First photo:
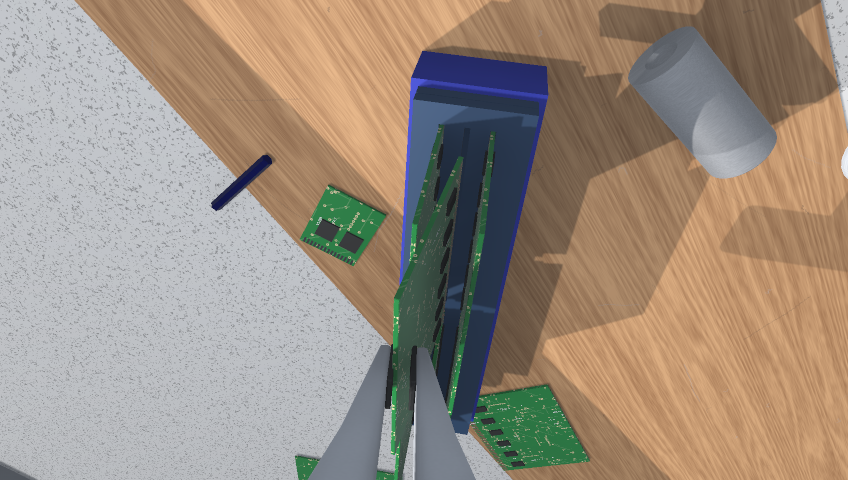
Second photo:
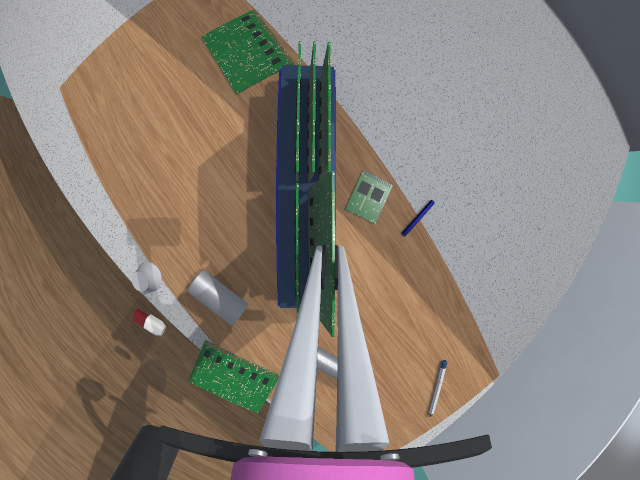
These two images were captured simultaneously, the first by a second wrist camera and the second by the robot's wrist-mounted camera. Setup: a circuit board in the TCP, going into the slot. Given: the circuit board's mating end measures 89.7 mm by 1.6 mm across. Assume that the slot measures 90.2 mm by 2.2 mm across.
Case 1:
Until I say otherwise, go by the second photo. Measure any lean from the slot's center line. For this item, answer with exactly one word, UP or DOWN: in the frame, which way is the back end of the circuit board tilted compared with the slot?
UP
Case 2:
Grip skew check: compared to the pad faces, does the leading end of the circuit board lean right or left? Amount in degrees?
Left, 15 deg
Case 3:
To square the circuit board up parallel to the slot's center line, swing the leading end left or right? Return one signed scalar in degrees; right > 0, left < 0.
8
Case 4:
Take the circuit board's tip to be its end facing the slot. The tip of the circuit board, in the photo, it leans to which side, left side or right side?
left
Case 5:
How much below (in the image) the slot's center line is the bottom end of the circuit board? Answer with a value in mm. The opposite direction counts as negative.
0
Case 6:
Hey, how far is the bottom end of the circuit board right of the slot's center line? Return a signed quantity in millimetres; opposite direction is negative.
0
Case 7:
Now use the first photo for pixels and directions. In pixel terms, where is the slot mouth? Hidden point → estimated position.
(454,225)
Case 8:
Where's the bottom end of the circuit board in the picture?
(449,250)
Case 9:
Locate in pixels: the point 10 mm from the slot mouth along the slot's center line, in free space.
(451,240)
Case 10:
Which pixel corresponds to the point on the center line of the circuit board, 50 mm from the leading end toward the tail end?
(409,352)
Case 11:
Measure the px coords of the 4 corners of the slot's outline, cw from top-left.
(463,131), (469,132), (446,299), (442,298)
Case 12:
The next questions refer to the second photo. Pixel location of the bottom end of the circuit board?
(309,248)
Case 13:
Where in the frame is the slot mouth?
(308,245)
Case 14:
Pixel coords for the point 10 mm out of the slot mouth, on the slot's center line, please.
(309,247)
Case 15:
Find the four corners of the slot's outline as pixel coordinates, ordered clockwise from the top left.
(307,190), (310,191), (310,296), (307,296)
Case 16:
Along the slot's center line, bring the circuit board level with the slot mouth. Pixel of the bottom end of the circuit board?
(308,245)
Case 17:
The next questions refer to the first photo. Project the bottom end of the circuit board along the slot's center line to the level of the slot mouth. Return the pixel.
(454,225)
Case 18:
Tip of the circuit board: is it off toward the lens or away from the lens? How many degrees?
Toward the lens, 5°
